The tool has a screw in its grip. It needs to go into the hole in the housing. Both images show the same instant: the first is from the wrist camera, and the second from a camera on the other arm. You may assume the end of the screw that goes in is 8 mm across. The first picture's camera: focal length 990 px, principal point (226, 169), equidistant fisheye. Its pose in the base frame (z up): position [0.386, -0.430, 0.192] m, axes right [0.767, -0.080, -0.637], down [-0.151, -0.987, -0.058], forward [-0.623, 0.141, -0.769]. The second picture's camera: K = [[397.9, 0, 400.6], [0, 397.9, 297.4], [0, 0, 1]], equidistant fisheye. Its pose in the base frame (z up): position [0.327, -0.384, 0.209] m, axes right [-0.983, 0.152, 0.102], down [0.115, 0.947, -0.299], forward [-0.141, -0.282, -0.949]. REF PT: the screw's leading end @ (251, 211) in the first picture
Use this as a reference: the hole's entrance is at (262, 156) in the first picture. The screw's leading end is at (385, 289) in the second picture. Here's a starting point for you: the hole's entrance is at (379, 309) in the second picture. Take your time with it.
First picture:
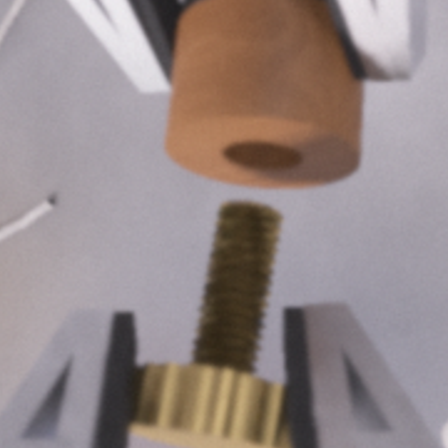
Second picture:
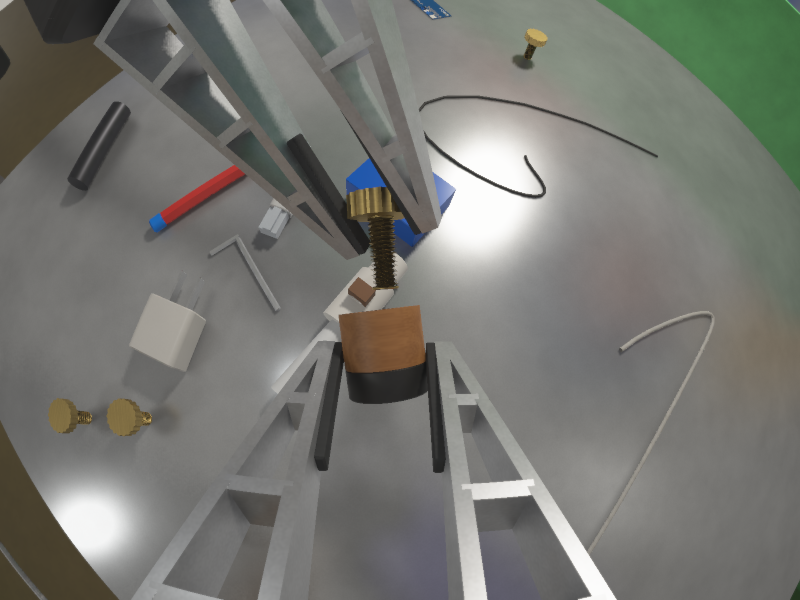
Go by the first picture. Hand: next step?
Swing the screw's back end 5 degrees to the right and 2 degrees further from the camera, pivoting on its leading end. Shift the screw 0.7 mm to the right and 3.5 mm nearer to the camera. Then guide it straight in.
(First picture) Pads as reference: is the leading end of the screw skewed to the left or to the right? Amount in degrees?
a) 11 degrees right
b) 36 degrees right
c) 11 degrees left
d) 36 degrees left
a
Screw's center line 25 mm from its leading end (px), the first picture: (212, 422)
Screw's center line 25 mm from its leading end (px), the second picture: (379, 202)
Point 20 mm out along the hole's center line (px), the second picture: (370, 239)
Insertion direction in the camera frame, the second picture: [0.12, 0.99, -0.02]
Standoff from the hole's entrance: 5.7 mm
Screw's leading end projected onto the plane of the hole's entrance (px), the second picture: (387, 308)
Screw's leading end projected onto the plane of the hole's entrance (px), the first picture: (255, 166)
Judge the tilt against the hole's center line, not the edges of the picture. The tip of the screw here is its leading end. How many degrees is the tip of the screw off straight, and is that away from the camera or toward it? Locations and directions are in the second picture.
4°, away from the camera
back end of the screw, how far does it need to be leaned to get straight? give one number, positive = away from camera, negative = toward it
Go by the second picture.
+4°
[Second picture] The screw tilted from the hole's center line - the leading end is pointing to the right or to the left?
Left
